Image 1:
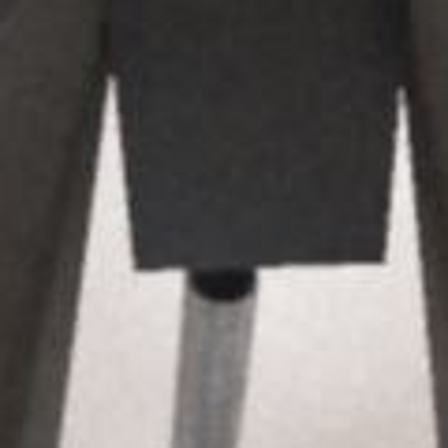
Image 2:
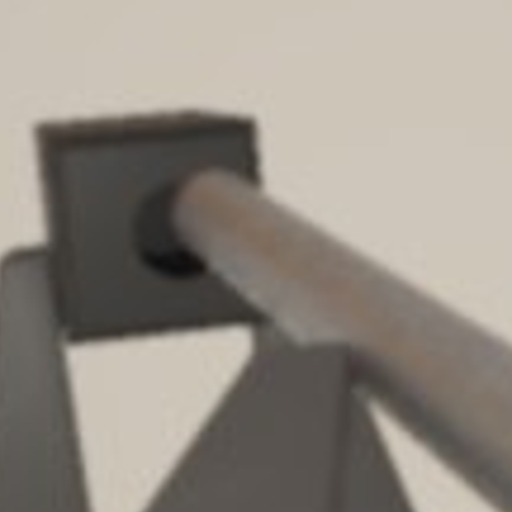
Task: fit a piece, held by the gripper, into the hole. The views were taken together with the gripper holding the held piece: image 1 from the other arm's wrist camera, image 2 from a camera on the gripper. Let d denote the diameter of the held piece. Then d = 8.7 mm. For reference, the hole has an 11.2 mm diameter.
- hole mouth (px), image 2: [181, 230]
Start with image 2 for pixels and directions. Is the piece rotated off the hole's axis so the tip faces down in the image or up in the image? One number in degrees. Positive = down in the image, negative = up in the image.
-5
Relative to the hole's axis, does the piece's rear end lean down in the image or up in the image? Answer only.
down
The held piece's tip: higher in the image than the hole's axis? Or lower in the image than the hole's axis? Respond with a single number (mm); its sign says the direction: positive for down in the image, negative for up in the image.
-3.4
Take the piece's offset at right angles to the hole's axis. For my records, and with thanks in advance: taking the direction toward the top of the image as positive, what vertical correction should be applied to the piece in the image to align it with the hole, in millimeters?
-3.4 mm
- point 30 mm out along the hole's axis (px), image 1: [239, 351]
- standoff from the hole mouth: 19.9 mm
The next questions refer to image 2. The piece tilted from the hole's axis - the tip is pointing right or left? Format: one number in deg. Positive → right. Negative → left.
-6
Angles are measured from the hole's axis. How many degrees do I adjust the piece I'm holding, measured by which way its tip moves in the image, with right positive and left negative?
6°
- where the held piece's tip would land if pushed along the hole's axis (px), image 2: [194, 200]
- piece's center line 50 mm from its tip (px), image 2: [362, 320]
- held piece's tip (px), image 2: [215, 213]
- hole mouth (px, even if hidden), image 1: [235, 183]
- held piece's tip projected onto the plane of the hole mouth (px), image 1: [218, 160]
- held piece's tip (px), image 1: [222, 276]
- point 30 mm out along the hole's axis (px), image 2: [213, 256]
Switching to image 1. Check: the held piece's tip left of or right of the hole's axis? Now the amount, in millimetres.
left, 1.8 mm
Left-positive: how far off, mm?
1.8 mm
